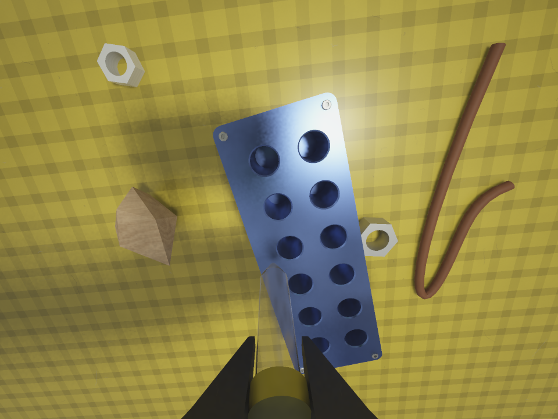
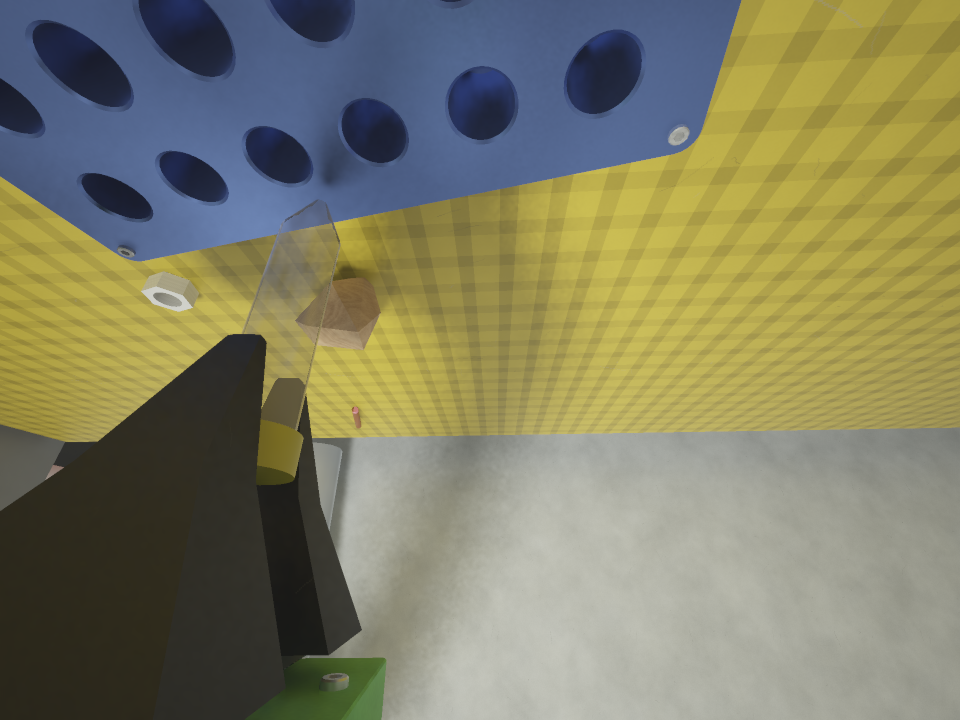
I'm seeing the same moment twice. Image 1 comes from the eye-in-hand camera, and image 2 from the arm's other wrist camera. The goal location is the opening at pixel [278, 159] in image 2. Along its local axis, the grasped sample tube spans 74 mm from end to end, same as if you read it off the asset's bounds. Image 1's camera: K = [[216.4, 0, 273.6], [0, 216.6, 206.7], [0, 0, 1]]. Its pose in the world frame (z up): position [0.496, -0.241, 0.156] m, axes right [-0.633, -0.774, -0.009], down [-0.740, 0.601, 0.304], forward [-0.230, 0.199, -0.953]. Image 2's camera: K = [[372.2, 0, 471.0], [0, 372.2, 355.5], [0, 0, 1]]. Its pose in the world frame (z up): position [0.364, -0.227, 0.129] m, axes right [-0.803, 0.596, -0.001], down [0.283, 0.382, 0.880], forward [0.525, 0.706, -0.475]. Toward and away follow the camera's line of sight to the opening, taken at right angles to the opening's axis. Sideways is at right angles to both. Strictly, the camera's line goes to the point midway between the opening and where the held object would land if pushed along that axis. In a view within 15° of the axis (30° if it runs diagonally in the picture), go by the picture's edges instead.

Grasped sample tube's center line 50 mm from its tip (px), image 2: [274, 360]
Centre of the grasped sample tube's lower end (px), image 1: [273, 265]
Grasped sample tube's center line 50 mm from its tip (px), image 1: [276, 340]
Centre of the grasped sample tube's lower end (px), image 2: [320, 205]
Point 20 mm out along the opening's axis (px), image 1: [292, 267]
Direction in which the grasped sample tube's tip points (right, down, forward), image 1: [-0.03, -0.31, 0.95]
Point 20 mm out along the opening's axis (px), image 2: [257, 212]
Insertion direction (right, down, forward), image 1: [0.01, -0.30, 0.95]
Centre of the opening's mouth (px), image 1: [289, 248]
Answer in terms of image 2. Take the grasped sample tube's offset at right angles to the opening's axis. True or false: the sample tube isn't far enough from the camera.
False
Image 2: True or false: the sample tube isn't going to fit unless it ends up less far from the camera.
True
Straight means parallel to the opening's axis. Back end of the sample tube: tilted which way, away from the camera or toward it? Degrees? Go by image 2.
Toward the camera, 2°
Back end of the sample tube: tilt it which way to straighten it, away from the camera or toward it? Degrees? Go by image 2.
Away from the camera, 2°
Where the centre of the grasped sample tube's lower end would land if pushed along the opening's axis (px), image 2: [324, 193]
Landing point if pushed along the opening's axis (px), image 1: [273, 261]
